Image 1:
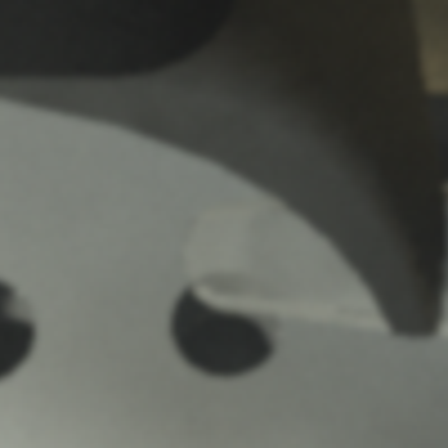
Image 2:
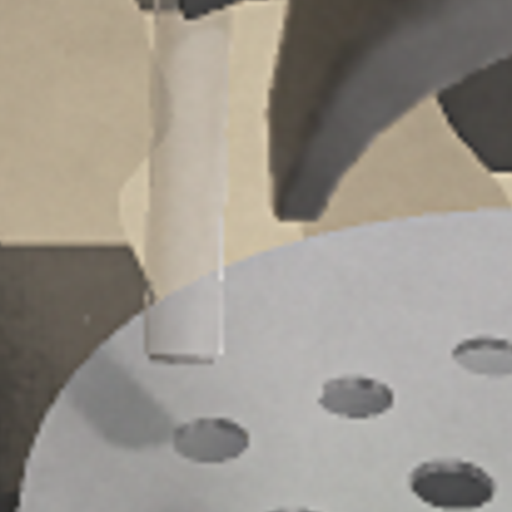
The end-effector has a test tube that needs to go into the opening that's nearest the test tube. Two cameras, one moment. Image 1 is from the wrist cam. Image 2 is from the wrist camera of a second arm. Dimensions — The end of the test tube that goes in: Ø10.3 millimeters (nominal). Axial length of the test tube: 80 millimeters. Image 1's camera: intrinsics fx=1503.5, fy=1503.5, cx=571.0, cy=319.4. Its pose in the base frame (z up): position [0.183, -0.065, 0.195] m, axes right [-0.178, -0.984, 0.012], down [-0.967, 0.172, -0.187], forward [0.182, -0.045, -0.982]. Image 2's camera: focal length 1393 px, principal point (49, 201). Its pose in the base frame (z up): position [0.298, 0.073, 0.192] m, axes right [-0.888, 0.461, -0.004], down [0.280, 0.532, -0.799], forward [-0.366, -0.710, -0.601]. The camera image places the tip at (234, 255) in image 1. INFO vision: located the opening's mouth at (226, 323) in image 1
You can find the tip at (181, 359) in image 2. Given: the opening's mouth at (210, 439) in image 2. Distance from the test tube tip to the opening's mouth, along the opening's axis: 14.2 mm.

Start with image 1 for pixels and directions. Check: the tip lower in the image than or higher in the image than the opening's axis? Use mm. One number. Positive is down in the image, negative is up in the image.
-4

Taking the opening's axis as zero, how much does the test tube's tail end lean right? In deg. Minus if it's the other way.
20.3

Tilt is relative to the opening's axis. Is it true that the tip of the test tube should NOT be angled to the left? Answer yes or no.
yes

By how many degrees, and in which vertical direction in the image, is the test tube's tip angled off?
12.2° up

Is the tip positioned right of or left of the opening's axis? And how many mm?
0 mm

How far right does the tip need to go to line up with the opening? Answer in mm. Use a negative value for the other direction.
0
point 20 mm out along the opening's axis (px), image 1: (228, 279)
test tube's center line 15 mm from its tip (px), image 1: (299, 256)
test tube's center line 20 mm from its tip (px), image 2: (186, 213)
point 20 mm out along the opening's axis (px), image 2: (205, 318)
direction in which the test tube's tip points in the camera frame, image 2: [-0.03, 1.00, 0.04]
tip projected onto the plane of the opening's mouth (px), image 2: (185, 444)
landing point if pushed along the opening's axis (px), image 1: (232, 289)

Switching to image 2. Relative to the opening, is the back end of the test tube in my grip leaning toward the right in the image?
Yes

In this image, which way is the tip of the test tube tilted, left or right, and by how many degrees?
Left, 4.3 degrees
